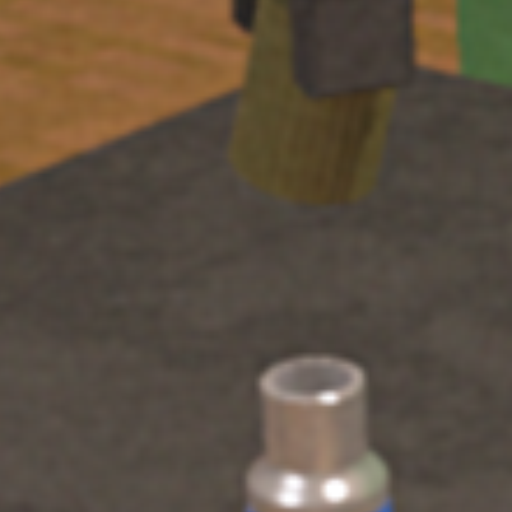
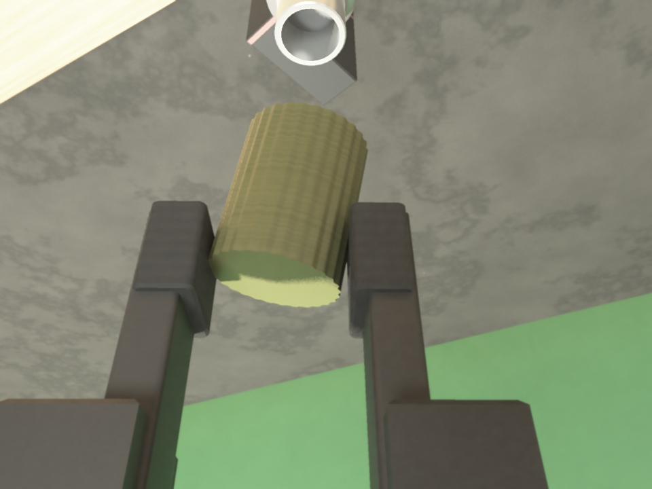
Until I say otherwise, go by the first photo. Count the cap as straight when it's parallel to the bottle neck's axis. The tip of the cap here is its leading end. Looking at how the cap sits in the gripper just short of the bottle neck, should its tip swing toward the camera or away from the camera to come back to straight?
Its tip should swing 8° toward the camera.
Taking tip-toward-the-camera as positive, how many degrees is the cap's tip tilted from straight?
-8 degrees
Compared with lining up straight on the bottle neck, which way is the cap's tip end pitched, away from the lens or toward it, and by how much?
Away from the lens, 8°
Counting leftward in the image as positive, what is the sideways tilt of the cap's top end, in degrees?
-13°
